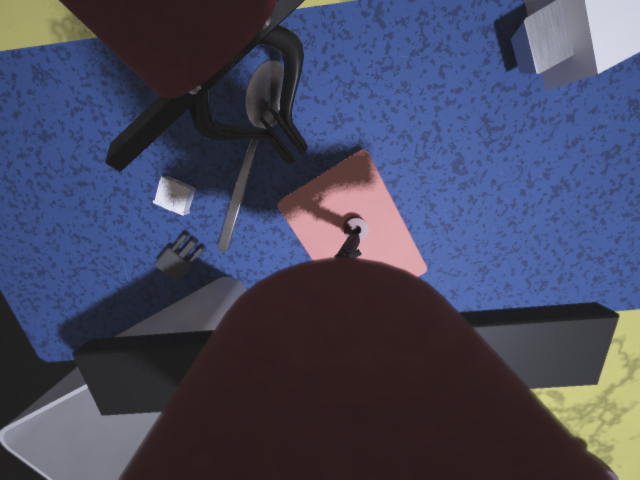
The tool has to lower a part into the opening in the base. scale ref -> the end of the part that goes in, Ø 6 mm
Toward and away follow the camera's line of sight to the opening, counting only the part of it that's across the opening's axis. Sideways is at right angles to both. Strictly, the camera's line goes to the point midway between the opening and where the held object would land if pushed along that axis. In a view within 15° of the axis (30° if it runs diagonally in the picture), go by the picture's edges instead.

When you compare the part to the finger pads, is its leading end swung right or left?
right

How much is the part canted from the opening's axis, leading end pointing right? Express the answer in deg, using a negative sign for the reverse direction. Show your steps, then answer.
Leading end at (355, 237)
30 mm back along its center line: (346, 252)
If it were straight, that would be at (362, 252)
The difference has a component of 14.1 px left
At about 1.79 px/mm, that's 14.1 / 1.79 = 7.9 mm
Its rear end leans asin(7.9 / 30) = 15° that way, so its leading end points right
=> 15

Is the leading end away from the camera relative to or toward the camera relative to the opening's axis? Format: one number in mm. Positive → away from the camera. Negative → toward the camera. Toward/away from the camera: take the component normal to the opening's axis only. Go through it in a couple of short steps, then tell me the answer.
Leading end at (355, 237), opening at (356, 230)
Gap along the axis ≈ 7.6 mm
Pushed straight in, it lands at (353, 234)
Its miss has a component of 2.6 px away from the camera
Scale that way ≈ 1.36 px/mm
Offset = 2.6 / 1.36 = 1.9 mm
=> 1.9
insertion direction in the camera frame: [0.01, -0.30, 0.95]
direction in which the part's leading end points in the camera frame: [0.29, -0.30, 0.91]
